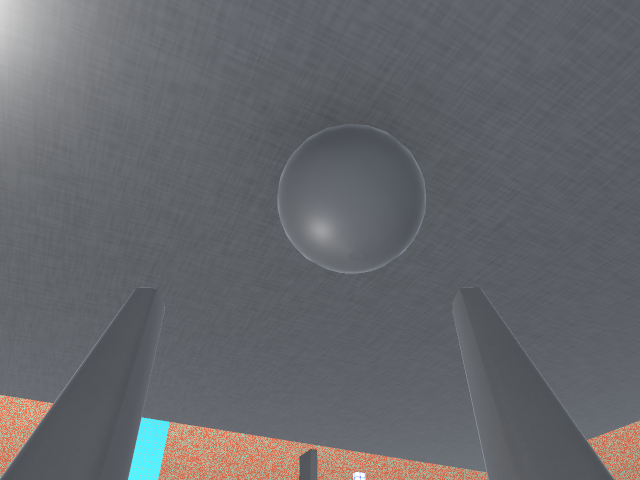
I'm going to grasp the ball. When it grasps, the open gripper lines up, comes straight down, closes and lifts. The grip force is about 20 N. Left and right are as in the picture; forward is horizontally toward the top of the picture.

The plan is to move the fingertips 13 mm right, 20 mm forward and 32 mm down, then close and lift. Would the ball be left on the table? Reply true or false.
true
